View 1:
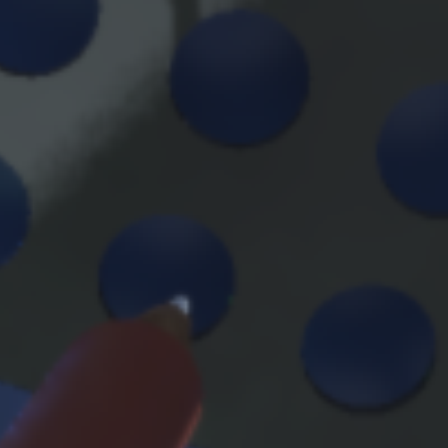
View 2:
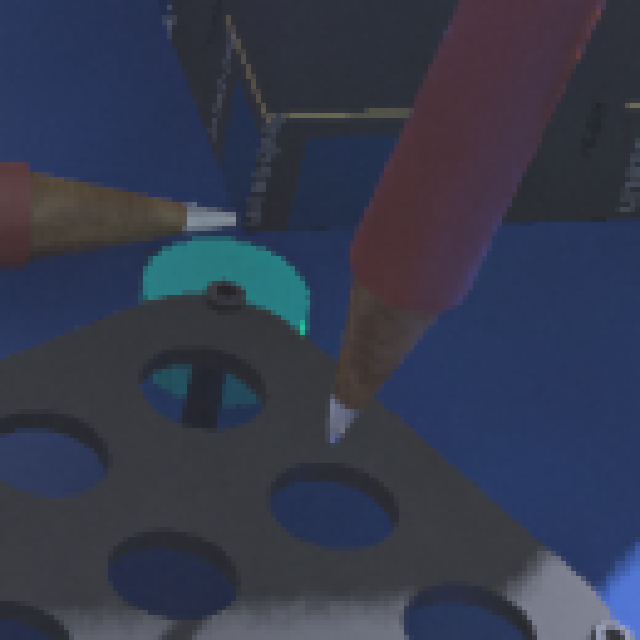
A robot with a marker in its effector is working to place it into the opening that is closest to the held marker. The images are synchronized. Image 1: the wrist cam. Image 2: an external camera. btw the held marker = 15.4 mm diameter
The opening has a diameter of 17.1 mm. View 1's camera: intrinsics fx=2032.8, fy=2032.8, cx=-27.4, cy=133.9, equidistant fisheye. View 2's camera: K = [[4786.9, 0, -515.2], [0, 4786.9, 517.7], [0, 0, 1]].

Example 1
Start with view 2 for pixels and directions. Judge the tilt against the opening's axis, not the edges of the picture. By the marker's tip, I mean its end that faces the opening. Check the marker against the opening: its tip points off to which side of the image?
Left
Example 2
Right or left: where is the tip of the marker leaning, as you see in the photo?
left
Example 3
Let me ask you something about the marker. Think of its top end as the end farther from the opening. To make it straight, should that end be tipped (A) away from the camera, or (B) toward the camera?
A
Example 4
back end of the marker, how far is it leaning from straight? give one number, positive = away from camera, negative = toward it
-3°
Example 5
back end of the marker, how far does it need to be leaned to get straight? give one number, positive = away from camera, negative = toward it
+3°
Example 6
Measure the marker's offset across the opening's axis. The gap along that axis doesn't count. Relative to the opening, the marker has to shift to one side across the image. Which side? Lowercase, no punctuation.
right
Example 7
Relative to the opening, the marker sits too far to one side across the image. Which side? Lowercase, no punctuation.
left
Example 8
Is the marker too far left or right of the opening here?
left
